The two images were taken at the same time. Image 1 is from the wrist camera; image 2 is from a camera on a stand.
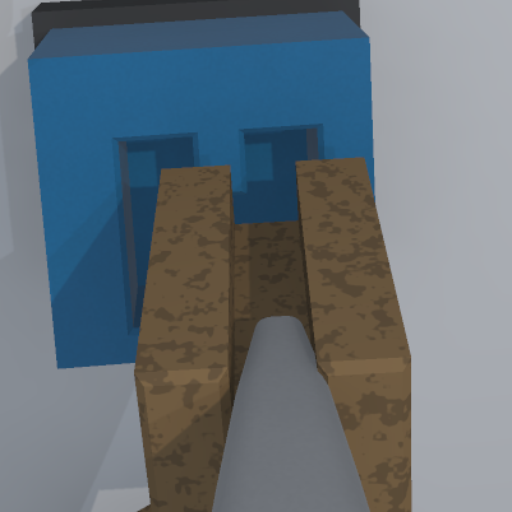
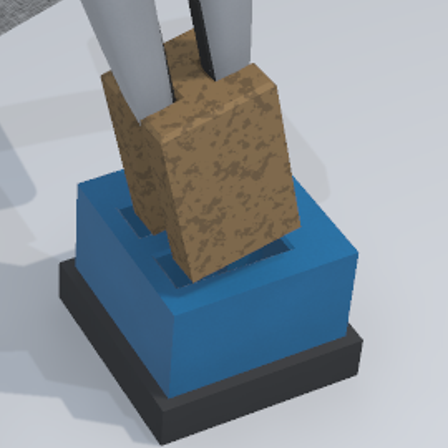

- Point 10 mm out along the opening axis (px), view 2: (205, 200)
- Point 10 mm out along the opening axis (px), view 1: (226, 251)
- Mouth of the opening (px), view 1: (224, 231)
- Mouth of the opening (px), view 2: (203, 227)
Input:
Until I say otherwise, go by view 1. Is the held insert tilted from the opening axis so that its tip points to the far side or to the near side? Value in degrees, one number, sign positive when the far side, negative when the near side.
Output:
-11
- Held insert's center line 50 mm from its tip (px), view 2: (188, 89)
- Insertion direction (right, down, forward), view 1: [-0.07, -0.19, 0.98]
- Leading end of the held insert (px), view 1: (267, 245)
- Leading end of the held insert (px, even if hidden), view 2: (216, 222)
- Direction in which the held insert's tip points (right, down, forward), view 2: [0.25, 0.66, 0.70]
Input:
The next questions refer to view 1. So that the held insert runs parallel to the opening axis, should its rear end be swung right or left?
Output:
Right
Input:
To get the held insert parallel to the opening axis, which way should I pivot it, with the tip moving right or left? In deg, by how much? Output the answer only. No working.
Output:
Left, 4°
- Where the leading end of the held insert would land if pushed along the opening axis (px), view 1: (264, 230)
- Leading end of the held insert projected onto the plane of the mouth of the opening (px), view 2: (215, 243)
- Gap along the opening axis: 8 mm
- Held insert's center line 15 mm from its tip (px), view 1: (270, 296)
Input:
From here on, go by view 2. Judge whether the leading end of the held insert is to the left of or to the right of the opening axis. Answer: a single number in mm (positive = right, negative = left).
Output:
4
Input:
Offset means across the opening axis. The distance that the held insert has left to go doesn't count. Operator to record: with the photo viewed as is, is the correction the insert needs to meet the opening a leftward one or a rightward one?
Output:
Leftward
